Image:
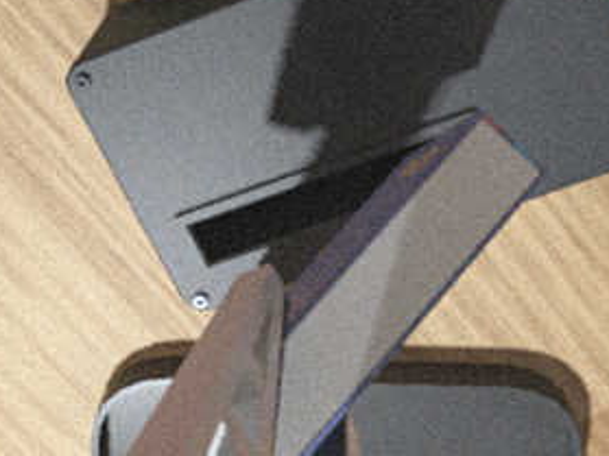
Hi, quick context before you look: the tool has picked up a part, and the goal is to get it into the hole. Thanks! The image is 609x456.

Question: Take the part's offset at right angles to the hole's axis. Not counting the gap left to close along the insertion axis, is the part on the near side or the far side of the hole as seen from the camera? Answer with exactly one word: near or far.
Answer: far

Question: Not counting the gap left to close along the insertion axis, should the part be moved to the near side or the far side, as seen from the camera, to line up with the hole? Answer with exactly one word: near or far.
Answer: near

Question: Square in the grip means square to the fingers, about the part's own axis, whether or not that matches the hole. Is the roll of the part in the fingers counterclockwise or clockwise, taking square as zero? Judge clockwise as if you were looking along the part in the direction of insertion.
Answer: counterclockwise

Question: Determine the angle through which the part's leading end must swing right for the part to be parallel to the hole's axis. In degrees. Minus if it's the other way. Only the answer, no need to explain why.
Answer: 0

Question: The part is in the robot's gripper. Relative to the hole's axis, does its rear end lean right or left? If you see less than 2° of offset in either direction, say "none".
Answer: none

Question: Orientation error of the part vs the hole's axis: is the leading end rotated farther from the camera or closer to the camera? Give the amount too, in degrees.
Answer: farther, 34°

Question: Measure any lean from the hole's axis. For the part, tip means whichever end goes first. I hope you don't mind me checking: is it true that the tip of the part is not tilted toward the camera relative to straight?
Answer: Yes

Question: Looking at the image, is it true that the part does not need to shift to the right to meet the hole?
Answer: No

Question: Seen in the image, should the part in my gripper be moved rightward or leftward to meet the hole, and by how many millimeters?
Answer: Rightward, 5 mm

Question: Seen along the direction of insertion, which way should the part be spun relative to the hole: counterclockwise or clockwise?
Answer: It should be spun clockwise.

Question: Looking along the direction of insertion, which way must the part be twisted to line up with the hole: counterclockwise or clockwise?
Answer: clockwise
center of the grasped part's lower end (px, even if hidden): [311, 301]
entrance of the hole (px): [334, 197]
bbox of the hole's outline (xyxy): [189, 127, 483, 264]
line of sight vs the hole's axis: 33°
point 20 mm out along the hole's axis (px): [333, 241]
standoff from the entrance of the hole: 37 mm
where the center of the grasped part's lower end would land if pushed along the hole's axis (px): [316, 211]
